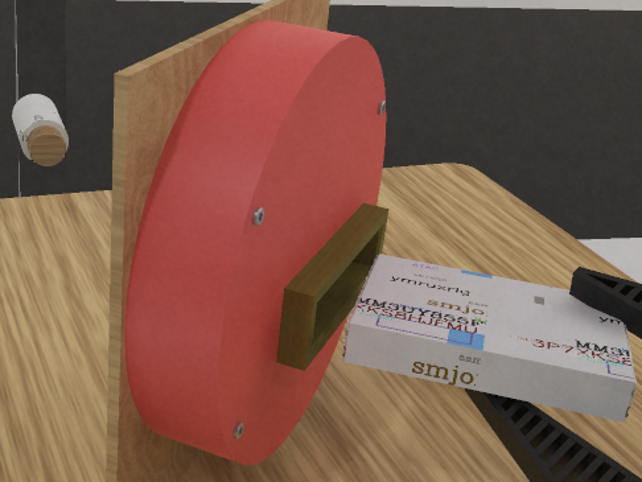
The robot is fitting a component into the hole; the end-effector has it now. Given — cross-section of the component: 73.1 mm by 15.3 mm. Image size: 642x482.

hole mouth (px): [349, 284]
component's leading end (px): [360, 303]
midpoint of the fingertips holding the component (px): [523, 327]
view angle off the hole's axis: 76°
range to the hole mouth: 41.8 cm
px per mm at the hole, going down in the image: 2.5
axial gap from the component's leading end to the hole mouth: 9.4 mm
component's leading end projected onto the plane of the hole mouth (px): [337, 296]
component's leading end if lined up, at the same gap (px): [372, 290]
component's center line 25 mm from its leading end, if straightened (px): [422, 321]
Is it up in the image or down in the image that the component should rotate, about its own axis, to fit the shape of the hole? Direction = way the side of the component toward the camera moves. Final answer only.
down
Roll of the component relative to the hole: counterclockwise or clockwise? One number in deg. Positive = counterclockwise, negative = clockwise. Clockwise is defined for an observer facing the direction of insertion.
-6
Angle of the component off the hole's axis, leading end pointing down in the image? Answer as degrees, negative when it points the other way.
4
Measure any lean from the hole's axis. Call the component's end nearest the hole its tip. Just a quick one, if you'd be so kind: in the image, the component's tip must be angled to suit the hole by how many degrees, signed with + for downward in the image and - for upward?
-4°
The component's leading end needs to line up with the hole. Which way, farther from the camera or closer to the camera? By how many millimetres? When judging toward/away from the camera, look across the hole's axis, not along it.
14.1 mm farther
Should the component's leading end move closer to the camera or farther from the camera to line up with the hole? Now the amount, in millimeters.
14.1 mm farther
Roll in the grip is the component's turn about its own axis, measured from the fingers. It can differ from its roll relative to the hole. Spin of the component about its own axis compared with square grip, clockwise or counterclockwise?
clockwise
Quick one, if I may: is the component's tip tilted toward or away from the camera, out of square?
Toward
